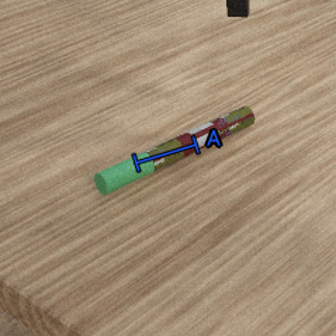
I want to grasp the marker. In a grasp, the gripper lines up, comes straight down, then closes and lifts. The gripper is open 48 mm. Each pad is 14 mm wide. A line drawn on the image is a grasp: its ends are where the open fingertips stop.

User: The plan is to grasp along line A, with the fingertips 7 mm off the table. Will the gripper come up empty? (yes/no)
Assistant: yes
